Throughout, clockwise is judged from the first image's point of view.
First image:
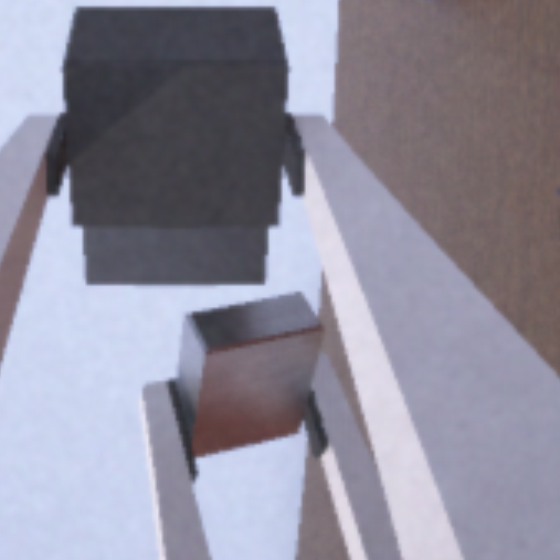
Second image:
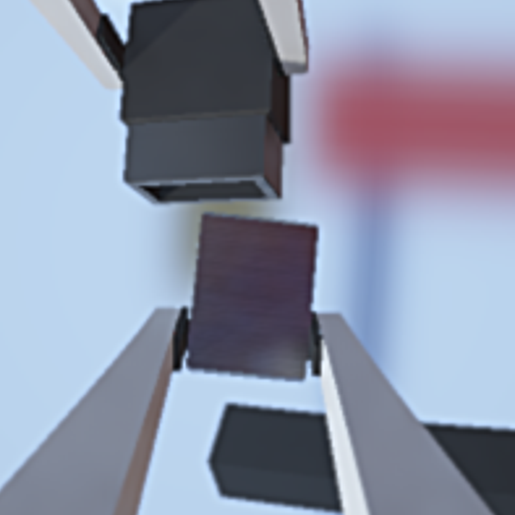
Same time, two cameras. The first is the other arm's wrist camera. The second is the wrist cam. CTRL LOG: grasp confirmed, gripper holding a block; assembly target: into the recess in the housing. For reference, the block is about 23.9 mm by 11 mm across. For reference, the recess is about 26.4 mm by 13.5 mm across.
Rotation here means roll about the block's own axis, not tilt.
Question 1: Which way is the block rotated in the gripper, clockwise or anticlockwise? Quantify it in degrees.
anticlockwise, 5 deg
